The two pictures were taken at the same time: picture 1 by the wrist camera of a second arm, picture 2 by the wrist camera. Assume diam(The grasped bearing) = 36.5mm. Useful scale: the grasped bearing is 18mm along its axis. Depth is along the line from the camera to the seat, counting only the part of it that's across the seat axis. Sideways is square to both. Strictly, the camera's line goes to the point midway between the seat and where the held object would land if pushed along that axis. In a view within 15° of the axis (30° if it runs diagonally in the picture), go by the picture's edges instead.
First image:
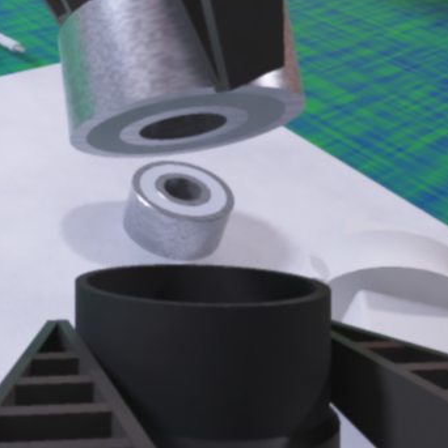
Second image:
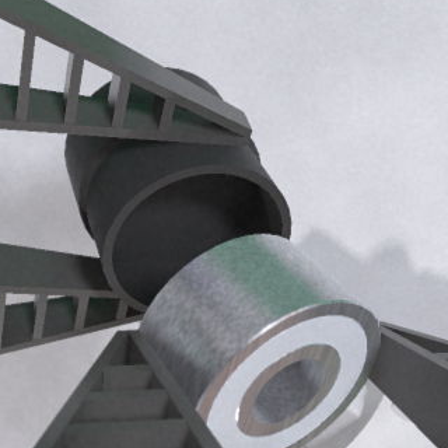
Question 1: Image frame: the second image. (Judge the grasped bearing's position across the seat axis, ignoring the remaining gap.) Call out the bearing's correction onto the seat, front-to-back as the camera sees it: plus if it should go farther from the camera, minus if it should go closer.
+5.5 mm
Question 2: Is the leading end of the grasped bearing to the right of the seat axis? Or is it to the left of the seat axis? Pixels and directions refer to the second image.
left
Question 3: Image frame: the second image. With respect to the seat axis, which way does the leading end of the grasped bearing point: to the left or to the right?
left
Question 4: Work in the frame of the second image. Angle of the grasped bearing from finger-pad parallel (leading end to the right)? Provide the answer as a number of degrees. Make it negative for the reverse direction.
-18
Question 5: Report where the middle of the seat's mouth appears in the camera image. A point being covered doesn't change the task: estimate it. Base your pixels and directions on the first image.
(195,281)
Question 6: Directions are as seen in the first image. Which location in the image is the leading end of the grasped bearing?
(182,127)
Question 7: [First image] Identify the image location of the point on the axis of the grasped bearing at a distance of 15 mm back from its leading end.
(169,41)
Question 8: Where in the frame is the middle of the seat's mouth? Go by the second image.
(197,247)
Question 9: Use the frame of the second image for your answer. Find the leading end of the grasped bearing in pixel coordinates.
(224,319)
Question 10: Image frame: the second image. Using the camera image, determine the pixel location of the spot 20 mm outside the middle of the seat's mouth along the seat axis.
(229,312)
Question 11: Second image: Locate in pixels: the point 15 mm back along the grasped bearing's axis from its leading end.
(276,377)
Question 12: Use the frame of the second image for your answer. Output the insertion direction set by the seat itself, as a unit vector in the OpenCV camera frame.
[-0.13, -0.56, 0.82]
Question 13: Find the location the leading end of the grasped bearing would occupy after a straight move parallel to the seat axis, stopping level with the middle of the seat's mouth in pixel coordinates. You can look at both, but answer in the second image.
(182,232)
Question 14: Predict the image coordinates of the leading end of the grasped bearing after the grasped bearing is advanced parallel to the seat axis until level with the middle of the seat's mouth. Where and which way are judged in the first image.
(182,286)
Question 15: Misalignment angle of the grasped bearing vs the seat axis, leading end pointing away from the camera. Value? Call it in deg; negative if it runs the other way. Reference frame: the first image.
-13
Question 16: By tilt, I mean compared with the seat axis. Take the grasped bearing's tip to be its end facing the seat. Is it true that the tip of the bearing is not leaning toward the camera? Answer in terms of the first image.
No
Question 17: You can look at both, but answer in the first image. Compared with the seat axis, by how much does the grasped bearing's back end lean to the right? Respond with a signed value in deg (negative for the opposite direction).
-8
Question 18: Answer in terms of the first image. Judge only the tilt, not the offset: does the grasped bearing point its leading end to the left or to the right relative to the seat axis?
right
